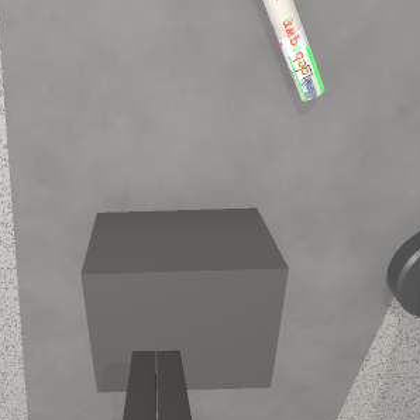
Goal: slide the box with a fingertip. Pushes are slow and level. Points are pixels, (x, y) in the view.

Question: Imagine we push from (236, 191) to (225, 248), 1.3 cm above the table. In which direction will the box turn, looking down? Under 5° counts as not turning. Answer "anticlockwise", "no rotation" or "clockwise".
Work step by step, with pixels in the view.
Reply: In the view, it goes mostly down.
The center of mass is at (180, 296). Projected to the push's height, it's at (177, 273).
The push's line passes right of the center of mass.
Pushing down, right of the center of mass, turns it clockwise.
Answer: clockwise
